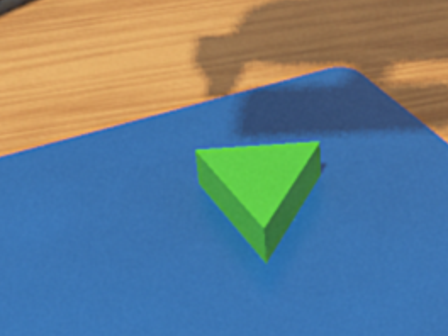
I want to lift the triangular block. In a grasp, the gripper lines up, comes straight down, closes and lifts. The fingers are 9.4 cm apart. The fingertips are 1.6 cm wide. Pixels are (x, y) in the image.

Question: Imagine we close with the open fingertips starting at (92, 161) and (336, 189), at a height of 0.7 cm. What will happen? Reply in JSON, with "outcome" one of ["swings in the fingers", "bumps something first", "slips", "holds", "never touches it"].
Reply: {"outcome": "holds"}
